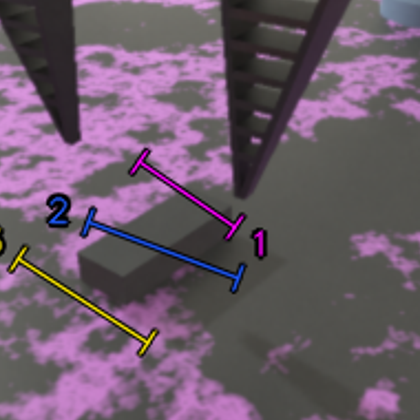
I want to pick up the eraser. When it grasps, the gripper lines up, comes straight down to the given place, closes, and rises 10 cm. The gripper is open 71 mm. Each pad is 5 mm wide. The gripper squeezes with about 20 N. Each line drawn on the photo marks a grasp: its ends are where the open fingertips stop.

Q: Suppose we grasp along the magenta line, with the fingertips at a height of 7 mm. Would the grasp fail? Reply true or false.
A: true
